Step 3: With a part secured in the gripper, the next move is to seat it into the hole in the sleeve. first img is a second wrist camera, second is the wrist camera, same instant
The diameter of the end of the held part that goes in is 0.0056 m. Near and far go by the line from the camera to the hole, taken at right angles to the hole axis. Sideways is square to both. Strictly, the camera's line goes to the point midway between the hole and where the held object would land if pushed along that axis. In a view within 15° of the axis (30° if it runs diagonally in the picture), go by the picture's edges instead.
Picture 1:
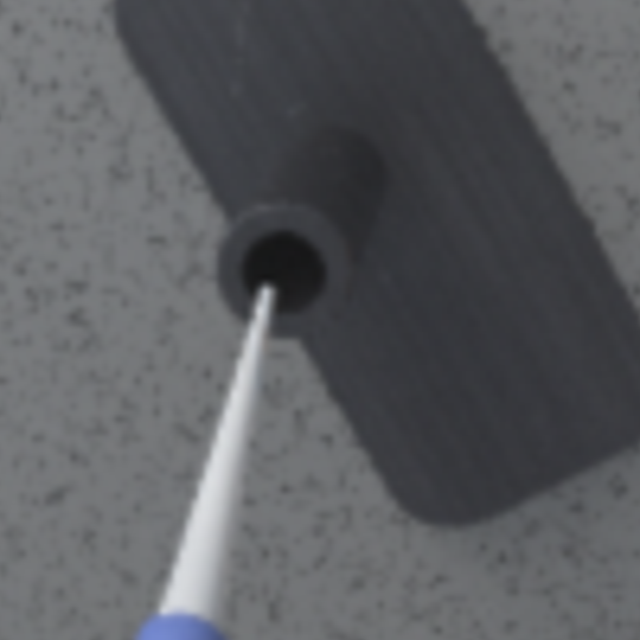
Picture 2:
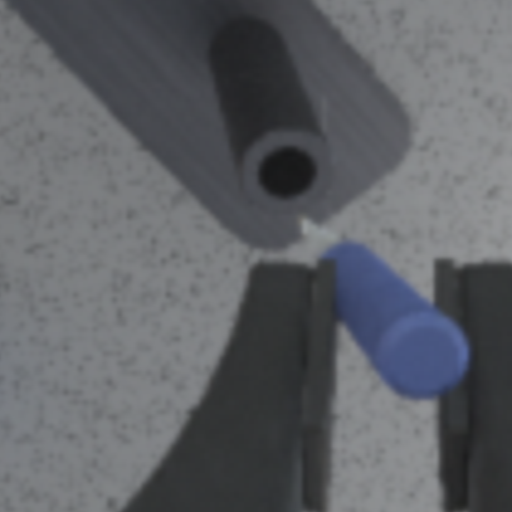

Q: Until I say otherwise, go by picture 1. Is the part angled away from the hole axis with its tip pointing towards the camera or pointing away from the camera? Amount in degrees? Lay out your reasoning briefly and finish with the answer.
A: If it were straight, the part would be seen about 18° from end-on
It's seen about 40° from end-on
Its rear end leans 40 - 18 = 22° away from the camera, so its tip points towards the camera
Answer: 22° towards
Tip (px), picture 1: (267, 291)
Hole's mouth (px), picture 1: (283, 272)
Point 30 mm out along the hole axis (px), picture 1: (241, 353)
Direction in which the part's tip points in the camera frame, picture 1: [0.21, -0.58, 0.79]
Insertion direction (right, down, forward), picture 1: [0.23, -0.22, 0.95]
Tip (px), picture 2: (301, 219)
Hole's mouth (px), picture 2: (287, 173)
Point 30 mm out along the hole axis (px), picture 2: (320, 268)
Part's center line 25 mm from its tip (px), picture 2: (321, 243)
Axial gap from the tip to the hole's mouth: 13.0 mm
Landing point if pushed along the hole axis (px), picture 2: (287, 180)
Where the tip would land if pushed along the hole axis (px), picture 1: (284, 260)

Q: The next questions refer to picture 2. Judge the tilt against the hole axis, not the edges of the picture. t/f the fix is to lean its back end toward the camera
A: false

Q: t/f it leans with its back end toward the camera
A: true
